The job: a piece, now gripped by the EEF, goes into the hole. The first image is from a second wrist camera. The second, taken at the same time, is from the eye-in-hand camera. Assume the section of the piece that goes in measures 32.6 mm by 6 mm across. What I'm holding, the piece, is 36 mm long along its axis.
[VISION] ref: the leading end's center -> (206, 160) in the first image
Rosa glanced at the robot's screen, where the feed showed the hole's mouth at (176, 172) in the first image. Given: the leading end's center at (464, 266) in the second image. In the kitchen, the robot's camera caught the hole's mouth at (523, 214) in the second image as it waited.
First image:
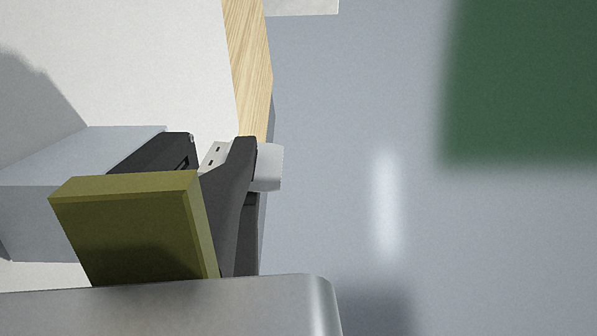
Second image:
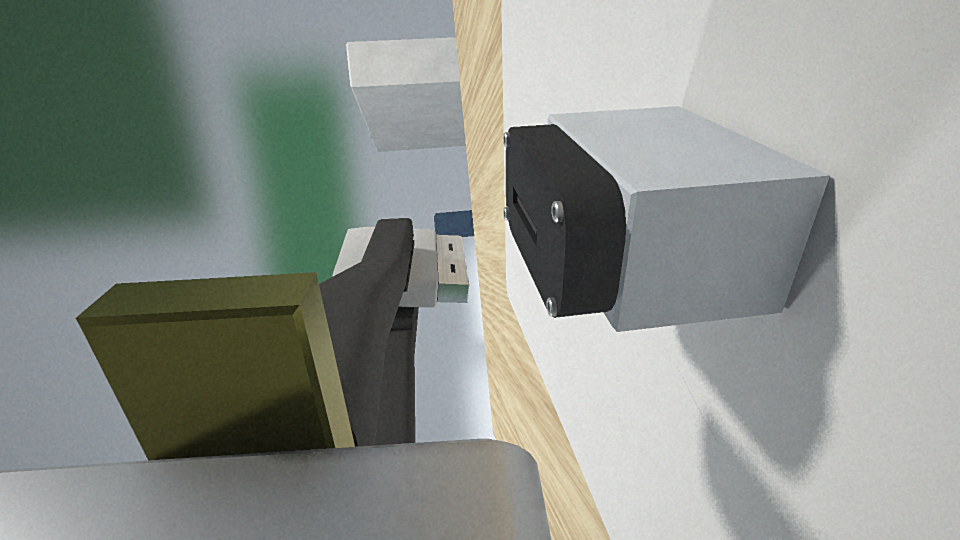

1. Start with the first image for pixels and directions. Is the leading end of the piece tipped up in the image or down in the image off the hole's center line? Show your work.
Leading end at (206, 160)
30 mm back along its center line: (268, 165)
If it were straight, that would be at (268, 160)
The difference has a component of 5.4 px down in the image
At about 2.1 px/mm, that's 5.4 / 2.1 = 2.6 mm
Its tail end leans asin(2.6 / 30) = 5° that way, so its leading end points up in the image
=> Up
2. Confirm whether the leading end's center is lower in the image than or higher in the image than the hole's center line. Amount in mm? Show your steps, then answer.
Leading end at (206, 160), hole at (176, 172)
Gap along the axis ≈ 20.4 mm
Pushed straight in, it lands at (164, 160)
Its miss has a component of 12.3 px up in the image
Scale that way ≈ 1.99 px/mm
Offset = 12.3 / 1.99 = 6.2 mm
=> 6.2 mm higher
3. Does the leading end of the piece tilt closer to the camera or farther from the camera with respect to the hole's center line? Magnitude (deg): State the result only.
6 degrees closer
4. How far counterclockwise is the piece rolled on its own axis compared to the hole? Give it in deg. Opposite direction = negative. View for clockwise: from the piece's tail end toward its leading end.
2
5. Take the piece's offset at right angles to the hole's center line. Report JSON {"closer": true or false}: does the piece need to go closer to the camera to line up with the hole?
{"closer": false}
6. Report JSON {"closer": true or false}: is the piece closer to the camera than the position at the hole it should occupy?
{"closer": true}
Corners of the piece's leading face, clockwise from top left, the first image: (213, 140), (214, 151), (196, 183), (195, 171)
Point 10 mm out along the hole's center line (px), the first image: (195, 172)
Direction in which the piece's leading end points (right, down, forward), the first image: [-1.00, -0.08, -0.05]
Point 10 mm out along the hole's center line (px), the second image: (492, 217)
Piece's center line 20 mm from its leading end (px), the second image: (398, 263)
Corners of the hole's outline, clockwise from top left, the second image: (513, 186), (537, 228), (536, 247), (512, 203)
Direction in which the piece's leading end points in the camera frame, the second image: [0.99, 0.04, 0.13]
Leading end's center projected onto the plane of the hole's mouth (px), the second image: (529, 260)
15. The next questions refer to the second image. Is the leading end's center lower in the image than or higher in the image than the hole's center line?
Lower
